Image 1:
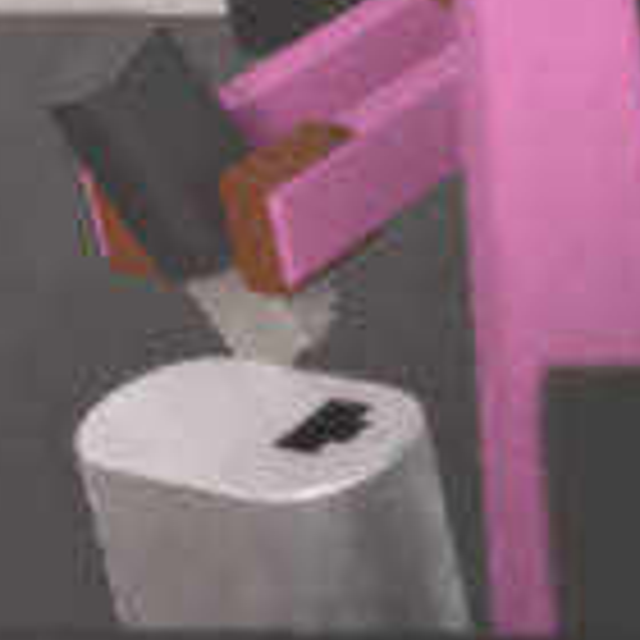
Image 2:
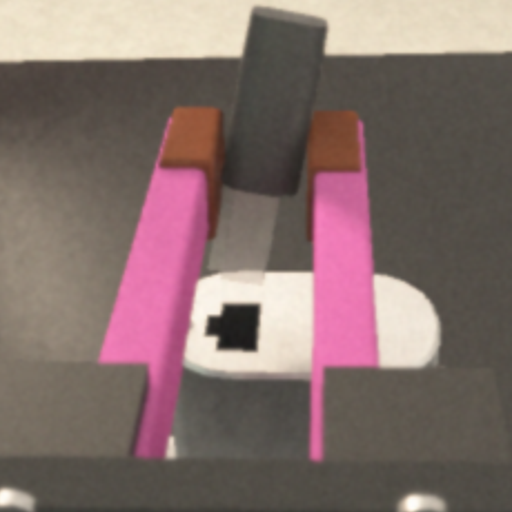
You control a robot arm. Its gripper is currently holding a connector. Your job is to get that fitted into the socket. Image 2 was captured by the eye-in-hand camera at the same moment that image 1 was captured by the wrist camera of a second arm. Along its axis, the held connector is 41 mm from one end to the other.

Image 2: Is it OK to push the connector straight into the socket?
No. Tilt the connector's top 11° left and 17° toward the camera, pivoting on its lower end. Move the connector 1.0 mm left. Then guide it straight in.
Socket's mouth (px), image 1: [323, 426]
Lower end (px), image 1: [292, 334]
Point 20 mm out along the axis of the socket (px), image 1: [286, 268]
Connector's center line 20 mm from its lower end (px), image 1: [201, 203]
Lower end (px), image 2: [243, 269]
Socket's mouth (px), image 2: [239, 326]
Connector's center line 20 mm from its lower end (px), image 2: [265, 150]
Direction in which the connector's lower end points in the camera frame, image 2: [-0.19, 0.95, 0.23]
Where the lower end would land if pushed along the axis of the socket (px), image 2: [245, 324]
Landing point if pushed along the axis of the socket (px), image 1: [314, 427]
